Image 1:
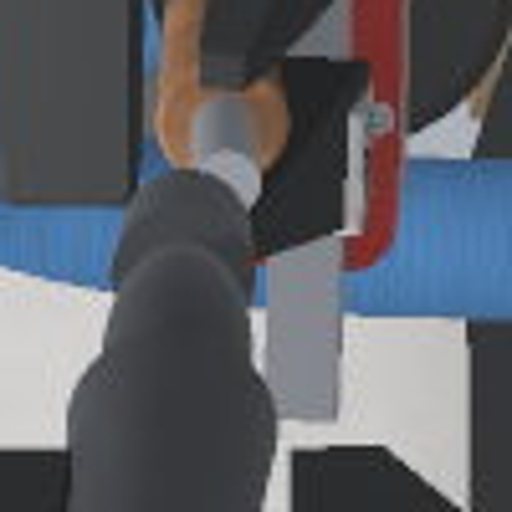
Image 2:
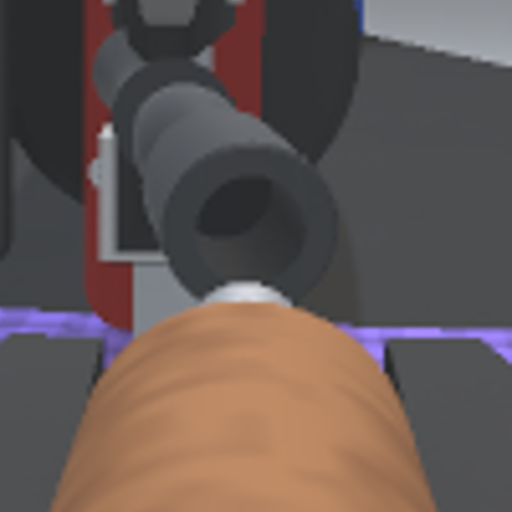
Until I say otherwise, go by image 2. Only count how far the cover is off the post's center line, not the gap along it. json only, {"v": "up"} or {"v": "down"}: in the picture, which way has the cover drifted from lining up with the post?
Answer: {"v": "up"}

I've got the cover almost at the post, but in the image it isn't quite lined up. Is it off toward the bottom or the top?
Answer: top

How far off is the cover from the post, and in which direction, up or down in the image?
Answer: 4 mm up

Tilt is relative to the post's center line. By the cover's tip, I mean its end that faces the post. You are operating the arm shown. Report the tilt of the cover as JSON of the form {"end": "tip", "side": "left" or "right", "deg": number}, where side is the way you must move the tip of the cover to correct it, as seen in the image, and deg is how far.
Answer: {"end": "tip", "side": "left", "deg": 8}

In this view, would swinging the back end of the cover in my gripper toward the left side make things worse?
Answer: Yes
